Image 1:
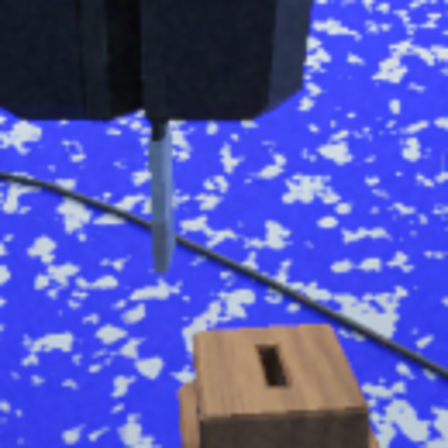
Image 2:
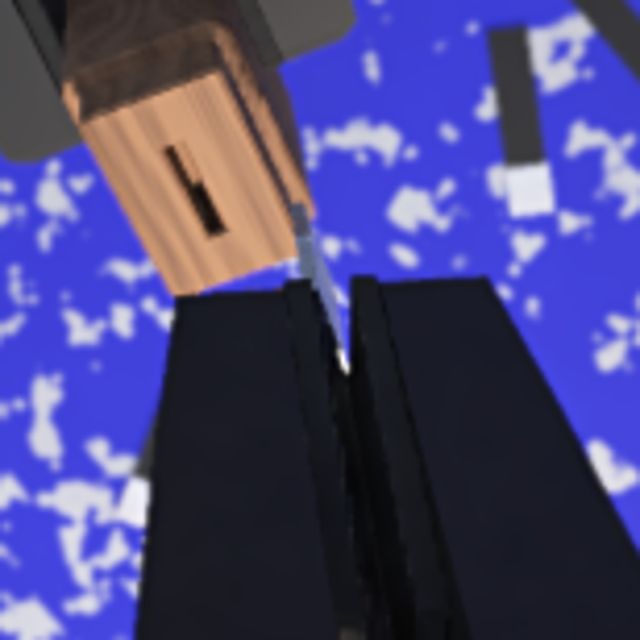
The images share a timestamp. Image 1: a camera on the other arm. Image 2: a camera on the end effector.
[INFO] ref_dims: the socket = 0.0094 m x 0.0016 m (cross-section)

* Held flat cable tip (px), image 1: (164, 259)
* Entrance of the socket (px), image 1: (272, 364)
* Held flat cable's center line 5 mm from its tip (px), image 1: (162, 197)
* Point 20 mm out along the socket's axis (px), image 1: (264, 110)
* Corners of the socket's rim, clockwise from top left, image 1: (257, 346), (276, 344), (289, 385), (268, 386)
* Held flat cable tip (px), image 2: (312, 247)
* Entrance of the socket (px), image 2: (195, 191)
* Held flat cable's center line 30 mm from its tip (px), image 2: (367, 567)
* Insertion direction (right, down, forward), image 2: [-0.06, -0.49, 0.87]
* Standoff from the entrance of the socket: 8.2 mm
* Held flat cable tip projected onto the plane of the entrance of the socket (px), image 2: (300, 185)
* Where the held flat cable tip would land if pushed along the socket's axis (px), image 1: (170, 357)

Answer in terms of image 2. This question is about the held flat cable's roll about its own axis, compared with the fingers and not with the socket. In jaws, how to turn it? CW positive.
+15.1°

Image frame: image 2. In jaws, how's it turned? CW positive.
-15.1°

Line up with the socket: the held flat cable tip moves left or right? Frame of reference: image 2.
Left

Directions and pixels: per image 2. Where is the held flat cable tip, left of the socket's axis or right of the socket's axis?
Right

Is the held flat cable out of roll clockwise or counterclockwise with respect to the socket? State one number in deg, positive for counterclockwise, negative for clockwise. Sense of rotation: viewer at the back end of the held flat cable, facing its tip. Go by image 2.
-4.6

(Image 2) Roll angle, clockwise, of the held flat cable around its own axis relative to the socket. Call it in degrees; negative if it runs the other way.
+4.6

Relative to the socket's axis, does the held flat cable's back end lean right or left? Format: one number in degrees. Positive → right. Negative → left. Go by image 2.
-0.8

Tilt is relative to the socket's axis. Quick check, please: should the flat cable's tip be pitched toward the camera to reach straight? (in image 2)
No
